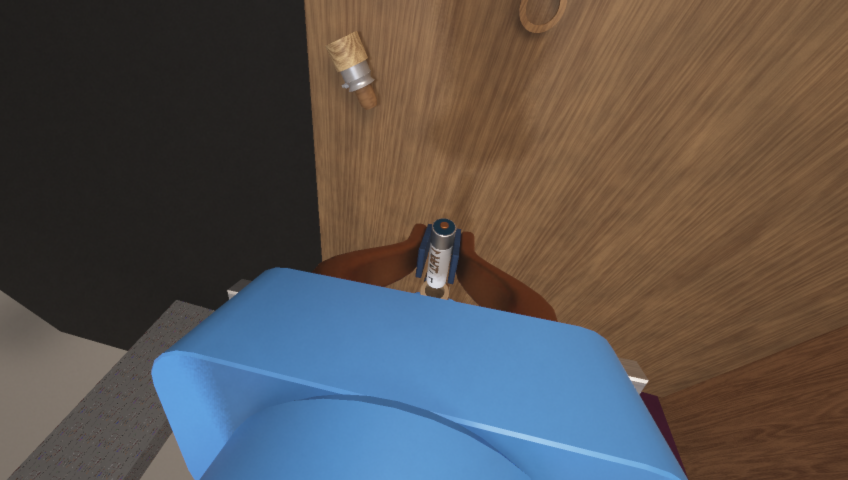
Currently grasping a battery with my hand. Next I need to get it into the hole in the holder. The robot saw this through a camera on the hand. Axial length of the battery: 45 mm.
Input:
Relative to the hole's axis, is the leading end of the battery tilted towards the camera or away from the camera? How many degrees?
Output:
0°
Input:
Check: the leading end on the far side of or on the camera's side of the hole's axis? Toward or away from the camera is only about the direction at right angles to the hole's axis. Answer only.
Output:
far side
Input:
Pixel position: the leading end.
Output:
[436, 280]
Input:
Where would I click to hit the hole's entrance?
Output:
[434, 290]
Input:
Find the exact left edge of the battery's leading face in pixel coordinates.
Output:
[426, 278]
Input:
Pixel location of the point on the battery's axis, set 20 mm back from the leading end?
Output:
[439, 258]
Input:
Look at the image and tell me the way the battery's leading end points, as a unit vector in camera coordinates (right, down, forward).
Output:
[-0.02, 0.63, 0.77]
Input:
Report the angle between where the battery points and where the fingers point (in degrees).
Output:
64
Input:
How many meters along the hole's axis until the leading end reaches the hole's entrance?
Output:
0.009 m
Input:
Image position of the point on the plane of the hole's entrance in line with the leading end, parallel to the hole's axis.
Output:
[434, 288]
